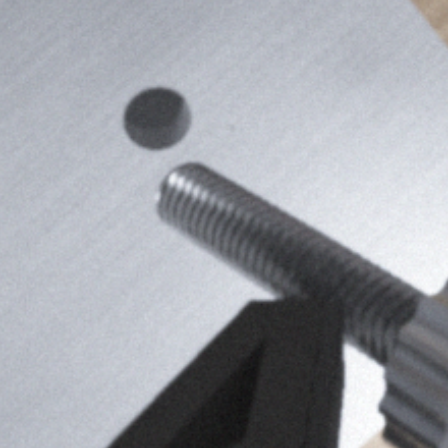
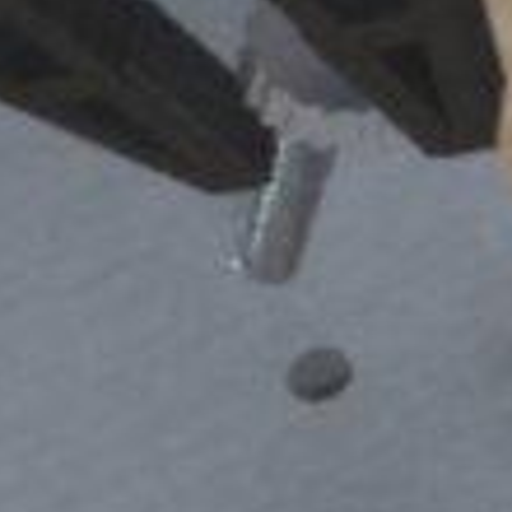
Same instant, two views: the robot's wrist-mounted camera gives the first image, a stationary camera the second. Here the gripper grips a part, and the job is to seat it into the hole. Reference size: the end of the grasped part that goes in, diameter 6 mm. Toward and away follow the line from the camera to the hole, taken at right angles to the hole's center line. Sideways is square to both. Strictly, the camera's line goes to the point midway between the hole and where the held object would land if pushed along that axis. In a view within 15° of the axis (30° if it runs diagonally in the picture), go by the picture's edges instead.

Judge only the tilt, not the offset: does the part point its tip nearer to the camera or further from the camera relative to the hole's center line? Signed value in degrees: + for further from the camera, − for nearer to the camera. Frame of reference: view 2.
16
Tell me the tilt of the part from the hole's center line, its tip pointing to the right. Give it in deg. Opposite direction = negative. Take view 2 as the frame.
-19
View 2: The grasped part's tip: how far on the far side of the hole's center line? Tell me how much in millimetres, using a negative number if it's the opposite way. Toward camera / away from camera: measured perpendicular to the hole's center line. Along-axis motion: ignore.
0.2
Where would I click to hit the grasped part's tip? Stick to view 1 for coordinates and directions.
[183, 193]
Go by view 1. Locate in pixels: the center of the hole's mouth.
[157, 119]
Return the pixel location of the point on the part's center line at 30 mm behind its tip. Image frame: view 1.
[427, 344]
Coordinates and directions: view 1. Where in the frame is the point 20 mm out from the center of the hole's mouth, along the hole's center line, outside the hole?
[185, 200]
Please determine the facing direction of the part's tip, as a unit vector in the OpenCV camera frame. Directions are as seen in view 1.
[-0.68, -0.26, 0.69]
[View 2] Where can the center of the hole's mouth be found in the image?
[320, 373]
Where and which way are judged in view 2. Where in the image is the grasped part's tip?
[266, 261]
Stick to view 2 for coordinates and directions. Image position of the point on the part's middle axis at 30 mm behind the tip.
[317, 95]
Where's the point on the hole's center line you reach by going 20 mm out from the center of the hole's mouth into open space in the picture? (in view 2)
[263, 257]
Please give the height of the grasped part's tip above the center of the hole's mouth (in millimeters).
19.1 mm
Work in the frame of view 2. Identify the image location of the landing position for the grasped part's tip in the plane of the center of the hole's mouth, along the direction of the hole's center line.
[320, 372]
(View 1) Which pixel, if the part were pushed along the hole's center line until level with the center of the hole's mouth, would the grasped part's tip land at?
[157, 117]
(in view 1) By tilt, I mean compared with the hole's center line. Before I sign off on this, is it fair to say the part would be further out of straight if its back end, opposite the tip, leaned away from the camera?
Yes
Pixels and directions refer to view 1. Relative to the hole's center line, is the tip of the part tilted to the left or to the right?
left
